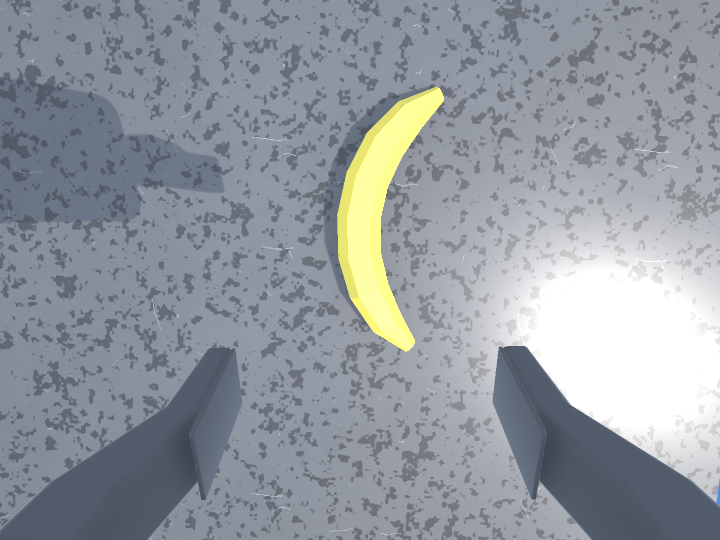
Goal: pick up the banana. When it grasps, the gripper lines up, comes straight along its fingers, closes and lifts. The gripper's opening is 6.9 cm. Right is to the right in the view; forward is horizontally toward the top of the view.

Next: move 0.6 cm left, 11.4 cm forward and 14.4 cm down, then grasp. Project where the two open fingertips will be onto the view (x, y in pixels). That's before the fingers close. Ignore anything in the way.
[292, 84] and [418, 83]

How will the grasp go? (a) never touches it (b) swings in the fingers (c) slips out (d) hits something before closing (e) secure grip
a
